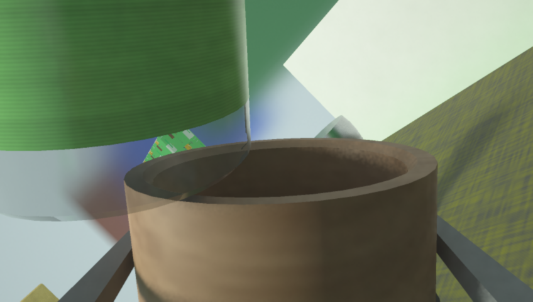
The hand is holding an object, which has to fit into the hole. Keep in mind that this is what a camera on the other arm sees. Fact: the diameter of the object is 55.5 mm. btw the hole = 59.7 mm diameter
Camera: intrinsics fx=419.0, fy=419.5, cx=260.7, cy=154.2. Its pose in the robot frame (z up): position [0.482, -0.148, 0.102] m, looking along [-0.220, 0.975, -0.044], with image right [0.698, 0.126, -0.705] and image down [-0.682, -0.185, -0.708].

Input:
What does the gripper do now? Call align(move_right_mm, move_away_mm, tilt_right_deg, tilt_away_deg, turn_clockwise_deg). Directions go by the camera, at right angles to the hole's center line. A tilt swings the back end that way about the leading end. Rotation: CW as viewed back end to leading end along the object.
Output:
align(35.2, 8.7, 0, 11, 0)
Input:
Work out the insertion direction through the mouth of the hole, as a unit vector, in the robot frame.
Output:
[-0.67, 0.00, -0.75]
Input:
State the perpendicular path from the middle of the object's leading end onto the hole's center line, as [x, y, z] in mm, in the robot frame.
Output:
[23.5, 17.9, -21.0]
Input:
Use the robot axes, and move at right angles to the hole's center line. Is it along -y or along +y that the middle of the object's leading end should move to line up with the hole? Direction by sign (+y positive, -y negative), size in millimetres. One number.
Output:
17.9
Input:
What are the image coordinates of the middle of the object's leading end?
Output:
[119, 158]
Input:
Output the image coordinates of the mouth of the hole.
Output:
[277, 160]
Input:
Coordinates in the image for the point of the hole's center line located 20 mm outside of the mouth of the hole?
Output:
[273, 76]
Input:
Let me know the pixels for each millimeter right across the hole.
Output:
4.1
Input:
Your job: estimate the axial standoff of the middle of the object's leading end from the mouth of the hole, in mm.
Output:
5.0 mm
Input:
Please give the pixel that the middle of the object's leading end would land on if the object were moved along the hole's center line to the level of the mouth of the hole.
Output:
[122, 182]
